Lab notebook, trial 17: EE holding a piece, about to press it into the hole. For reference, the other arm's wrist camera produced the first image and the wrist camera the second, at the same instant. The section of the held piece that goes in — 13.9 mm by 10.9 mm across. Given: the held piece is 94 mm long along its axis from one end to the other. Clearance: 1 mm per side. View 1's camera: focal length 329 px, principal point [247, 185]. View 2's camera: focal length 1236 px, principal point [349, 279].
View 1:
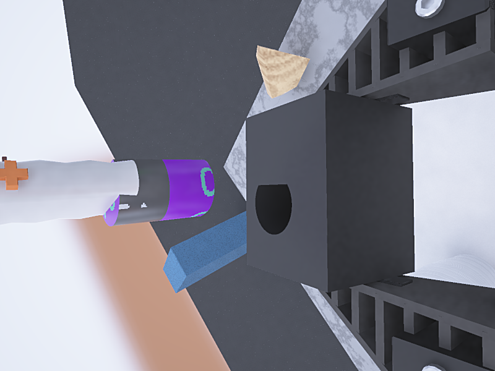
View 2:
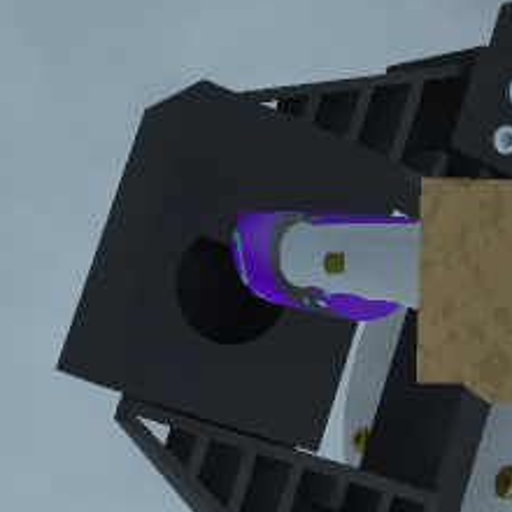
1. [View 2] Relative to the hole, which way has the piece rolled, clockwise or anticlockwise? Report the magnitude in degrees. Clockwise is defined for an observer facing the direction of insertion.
Anticlockwise, 20°
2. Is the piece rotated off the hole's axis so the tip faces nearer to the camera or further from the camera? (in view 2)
Nearer
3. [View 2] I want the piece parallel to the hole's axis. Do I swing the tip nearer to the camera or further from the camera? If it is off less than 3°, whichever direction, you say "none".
Further
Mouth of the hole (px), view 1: [272, 203]
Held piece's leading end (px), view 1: [198, 185]
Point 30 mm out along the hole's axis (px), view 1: [156, 207]
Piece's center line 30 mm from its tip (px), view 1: [48, 193]
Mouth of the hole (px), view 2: [232, 285]
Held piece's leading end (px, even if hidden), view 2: [284, 244]
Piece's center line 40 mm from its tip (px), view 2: [474, 269]
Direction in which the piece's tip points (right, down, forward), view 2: [-0.48, -0.08, 0.87]
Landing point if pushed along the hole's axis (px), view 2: [232, 248]
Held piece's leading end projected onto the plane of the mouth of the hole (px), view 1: [268, 185]
